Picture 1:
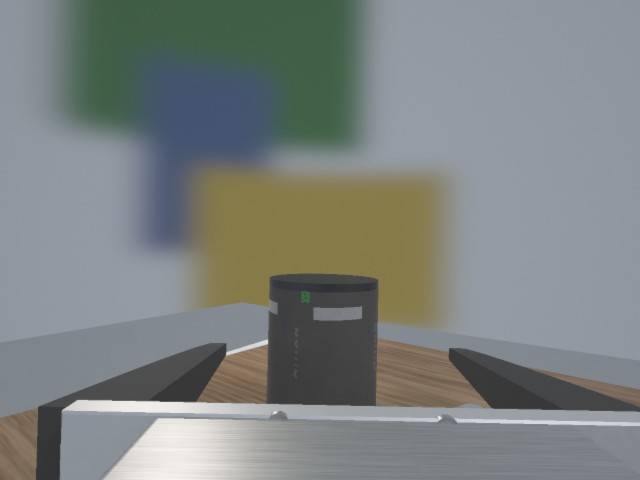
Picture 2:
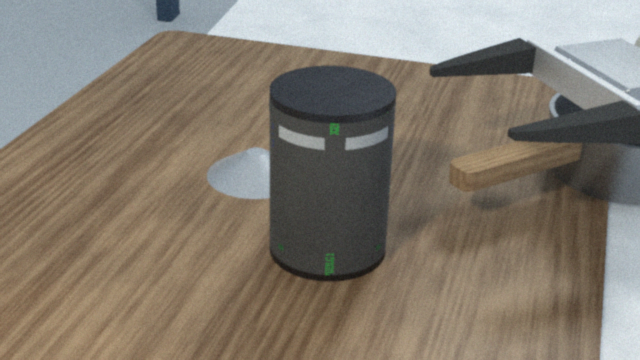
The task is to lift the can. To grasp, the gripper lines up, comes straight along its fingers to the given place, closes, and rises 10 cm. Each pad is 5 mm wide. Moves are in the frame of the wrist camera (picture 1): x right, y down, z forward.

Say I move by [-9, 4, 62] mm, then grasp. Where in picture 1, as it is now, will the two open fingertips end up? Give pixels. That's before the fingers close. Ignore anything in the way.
[237, 324] and [397, 327]

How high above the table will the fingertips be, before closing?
84 mm

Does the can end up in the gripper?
No

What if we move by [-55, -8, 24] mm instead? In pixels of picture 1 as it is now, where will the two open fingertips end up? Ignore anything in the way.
[128, 318] and [322, 322]

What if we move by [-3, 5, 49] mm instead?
[243, 332] and [413, 336]

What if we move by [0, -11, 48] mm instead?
[248, 303] and [419, 307]

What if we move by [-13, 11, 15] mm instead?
[207, 362] and [410, 367]

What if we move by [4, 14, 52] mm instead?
[256, 347] and [424, 350]

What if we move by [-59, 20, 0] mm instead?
[90, 395] and [312, 400]

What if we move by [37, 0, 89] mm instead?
[315, 309] and [458, 313]

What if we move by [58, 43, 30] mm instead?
[355, 415] and [542, 419]
